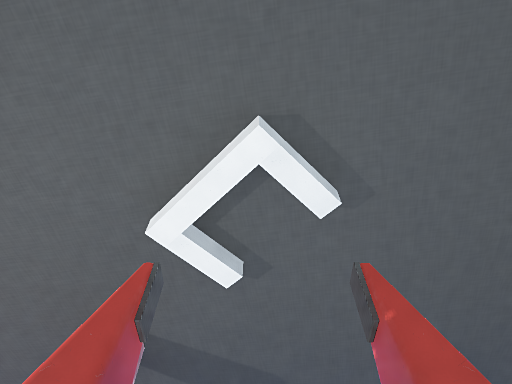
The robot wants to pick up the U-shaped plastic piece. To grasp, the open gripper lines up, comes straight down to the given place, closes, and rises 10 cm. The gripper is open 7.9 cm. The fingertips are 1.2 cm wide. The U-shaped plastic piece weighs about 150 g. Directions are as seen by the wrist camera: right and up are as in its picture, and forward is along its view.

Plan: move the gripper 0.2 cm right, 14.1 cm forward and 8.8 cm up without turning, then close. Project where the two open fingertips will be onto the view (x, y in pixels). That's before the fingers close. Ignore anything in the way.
(210, 125) and (306, 125)

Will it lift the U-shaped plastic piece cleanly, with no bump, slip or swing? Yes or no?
No
